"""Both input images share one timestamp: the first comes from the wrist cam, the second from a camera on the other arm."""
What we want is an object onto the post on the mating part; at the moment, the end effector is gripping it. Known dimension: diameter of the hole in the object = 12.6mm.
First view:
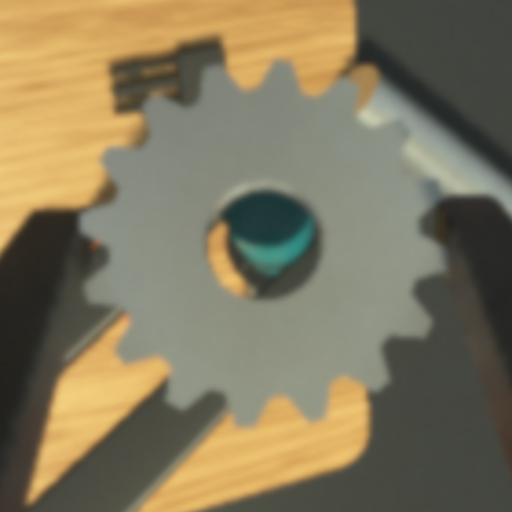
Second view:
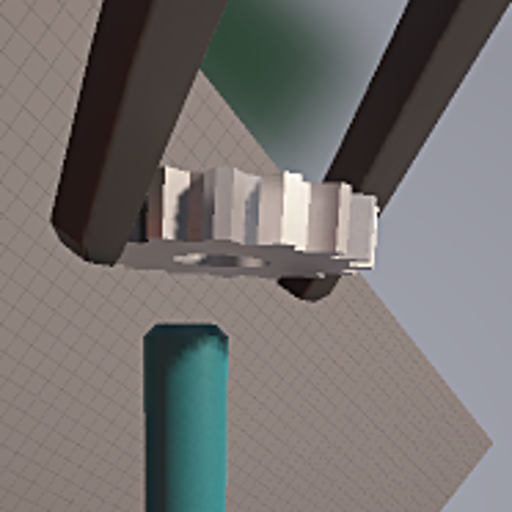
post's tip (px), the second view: (186, 324)
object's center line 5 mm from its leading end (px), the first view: (264, 242)
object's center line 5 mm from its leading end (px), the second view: (225, 221)
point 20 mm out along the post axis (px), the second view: (186, 169)
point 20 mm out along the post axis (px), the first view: (258, 173)

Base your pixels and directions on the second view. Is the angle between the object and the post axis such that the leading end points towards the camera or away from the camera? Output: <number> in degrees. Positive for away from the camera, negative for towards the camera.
-1
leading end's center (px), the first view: (264, 244)

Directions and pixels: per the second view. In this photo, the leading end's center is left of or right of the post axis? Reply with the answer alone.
right
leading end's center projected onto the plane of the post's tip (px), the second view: (222, 323)
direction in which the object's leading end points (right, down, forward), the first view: [0.01, 0.11, 0.99]
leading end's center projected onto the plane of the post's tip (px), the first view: (266, 250)

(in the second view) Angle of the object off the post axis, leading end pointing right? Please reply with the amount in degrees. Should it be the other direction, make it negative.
-2

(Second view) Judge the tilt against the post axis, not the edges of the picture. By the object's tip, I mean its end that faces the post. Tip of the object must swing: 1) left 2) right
2

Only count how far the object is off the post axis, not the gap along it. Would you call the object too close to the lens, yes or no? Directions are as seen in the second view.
Yes
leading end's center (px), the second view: (223, 261)
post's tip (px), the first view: (265, 197)

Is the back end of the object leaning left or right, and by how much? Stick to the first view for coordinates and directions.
Right, 2°

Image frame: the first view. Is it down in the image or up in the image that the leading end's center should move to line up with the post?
up
